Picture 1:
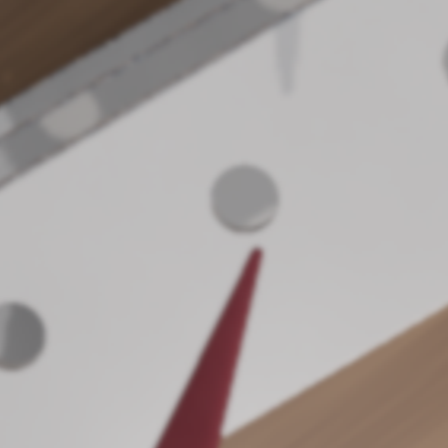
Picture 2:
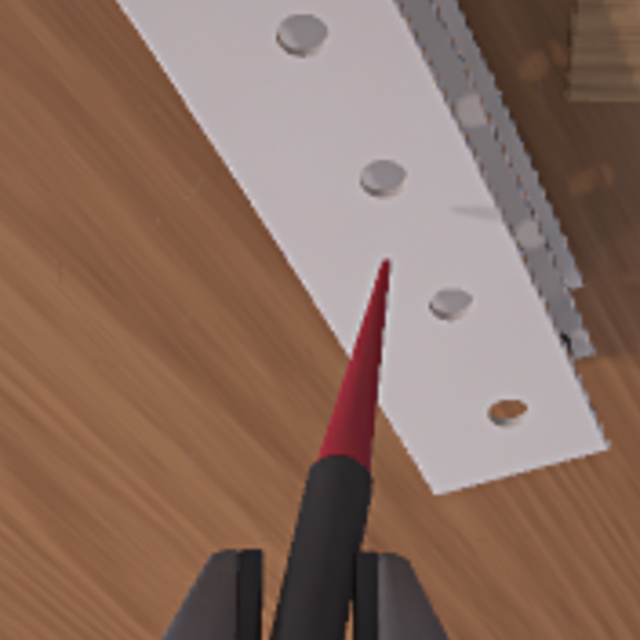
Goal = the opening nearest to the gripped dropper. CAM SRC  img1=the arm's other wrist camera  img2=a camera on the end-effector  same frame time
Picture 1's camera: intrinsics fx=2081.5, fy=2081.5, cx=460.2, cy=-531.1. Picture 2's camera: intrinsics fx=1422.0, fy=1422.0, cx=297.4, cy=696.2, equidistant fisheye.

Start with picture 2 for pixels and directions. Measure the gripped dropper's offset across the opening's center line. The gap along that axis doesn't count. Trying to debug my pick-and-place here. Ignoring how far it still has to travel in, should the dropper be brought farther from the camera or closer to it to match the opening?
Closer

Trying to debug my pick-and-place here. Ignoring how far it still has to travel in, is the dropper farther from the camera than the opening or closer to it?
Farther

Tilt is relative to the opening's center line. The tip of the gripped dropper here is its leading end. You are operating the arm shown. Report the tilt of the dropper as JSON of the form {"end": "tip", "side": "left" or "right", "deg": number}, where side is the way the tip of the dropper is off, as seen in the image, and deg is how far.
{"end": "tip", "side": "right", "deg": 7.6}

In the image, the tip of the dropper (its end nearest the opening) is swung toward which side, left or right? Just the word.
right

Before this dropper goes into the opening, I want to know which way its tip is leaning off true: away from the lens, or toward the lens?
Away from the lens

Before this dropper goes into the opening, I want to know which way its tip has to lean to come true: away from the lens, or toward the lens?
Toward the lens
